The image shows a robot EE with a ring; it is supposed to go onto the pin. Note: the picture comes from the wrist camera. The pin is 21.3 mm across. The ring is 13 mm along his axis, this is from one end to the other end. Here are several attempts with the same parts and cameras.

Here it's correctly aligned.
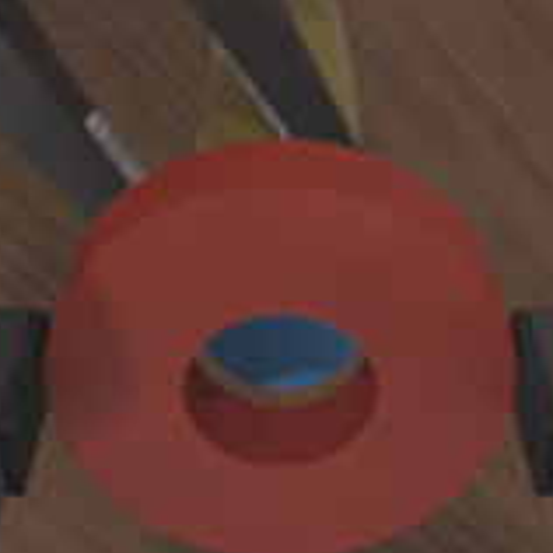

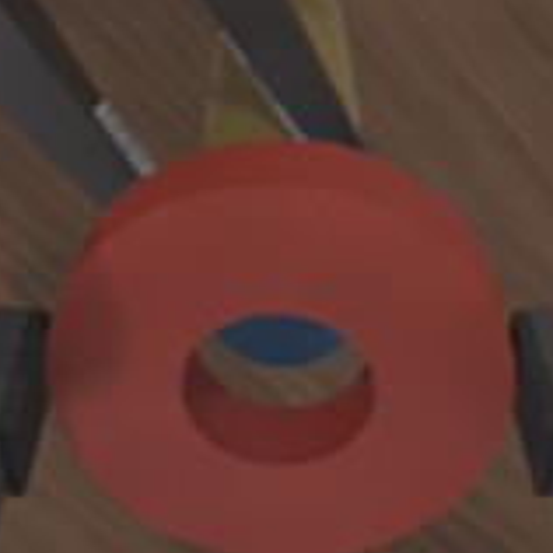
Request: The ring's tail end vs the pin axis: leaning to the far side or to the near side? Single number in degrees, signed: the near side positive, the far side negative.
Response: 0

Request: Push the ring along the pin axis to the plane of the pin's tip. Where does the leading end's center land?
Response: [283, 301]

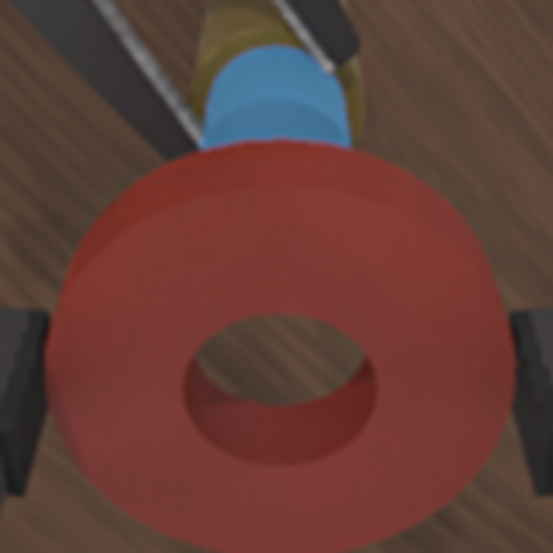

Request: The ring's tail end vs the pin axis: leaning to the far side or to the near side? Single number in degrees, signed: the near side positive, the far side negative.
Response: -3

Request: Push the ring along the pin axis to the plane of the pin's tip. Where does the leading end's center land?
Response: [280, 275]

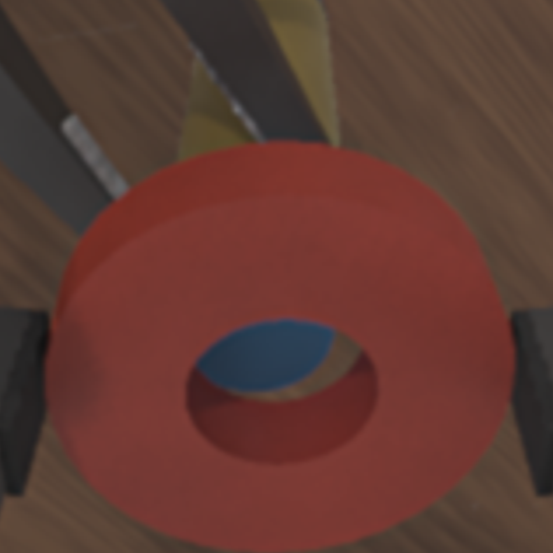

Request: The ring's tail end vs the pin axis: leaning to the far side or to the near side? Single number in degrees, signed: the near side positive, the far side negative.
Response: -3

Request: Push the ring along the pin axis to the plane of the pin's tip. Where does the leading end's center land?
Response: [276, 322]
